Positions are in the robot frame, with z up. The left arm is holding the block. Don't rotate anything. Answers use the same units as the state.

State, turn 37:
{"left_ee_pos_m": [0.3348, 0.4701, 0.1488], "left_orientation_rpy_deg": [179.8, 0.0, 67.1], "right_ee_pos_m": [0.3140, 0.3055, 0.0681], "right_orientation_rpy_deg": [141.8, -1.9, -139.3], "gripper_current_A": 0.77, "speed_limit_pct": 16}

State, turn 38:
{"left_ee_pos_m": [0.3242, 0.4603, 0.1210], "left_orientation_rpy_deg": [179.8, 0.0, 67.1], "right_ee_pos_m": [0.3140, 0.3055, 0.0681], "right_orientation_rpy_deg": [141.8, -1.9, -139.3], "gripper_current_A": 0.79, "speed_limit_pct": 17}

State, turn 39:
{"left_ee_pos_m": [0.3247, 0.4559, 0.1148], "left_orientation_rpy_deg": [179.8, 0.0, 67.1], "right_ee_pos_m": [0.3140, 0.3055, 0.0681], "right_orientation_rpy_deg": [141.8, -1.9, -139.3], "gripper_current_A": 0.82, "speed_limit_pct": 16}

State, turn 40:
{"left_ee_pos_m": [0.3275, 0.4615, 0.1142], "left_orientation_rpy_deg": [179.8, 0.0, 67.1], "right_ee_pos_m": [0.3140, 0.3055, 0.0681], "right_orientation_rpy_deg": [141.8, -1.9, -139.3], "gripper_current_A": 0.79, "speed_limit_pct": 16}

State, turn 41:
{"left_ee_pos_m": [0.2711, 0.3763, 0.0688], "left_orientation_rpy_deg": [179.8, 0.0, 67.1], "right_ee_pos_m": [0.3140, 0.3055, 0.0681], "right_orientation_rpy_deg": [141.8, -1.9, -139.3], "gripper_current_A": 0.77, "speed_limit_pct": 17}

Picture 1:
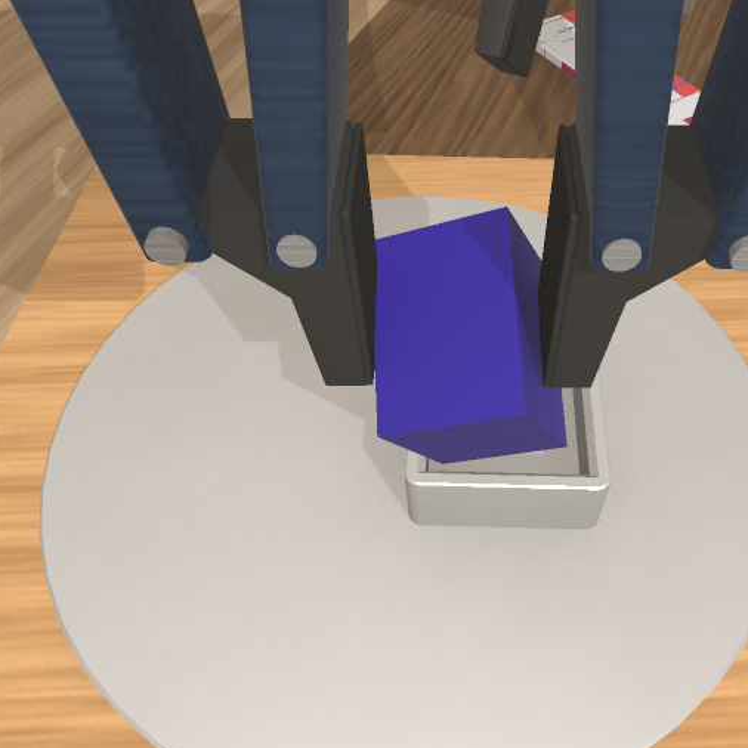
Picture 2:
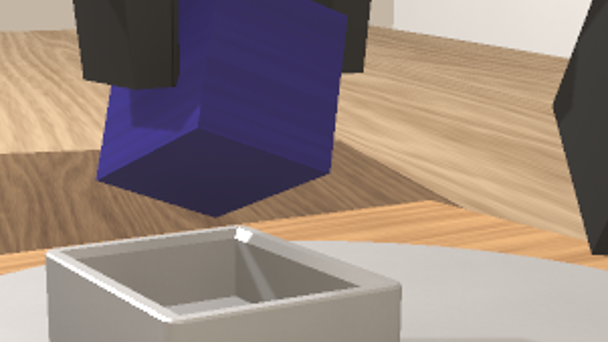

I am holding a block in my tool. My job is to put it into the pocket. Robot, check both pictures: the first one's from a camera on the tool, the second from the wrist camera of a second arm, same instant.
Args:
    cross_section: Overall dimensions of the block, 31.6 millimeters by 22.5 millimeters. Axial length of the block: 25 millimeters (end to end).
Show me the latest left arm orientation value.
[179.8, 0.0, 67.1]

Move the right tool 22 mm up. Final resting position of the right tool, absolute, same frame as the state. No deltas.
[0.3140, 0.3055, 0.0901]

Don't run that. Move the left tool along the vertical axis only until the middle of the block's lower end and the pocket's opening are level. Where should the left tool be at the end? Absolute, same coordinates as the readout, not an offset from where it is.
[0.2711, 0.3763, 0.0567]
